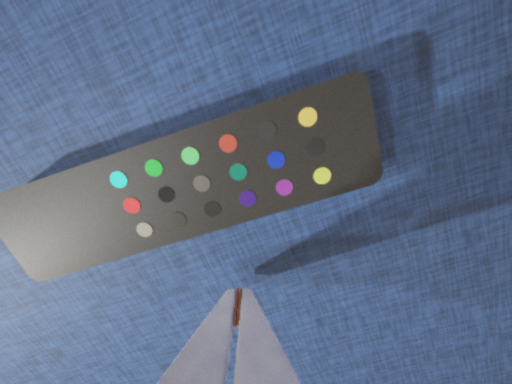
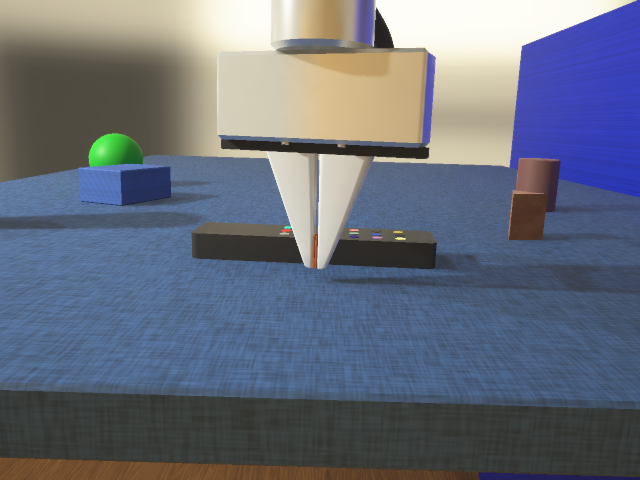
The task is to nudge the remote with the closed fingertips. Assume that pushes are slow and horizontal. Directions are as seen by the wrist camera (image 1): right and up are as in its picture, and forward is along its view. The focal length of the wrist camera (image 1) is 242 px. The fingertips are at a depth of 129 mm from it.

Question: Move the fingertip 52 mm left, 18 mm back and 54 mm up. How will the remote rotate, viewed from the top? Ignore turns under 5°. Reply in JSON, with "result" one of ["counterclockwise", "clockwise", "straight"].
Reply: {"result": "clockwise"}

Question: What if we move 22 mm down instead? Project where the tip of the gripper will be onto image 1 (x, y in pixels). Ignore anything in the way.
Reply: (239, 333)

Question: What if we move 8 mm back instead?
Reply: (238, 298)
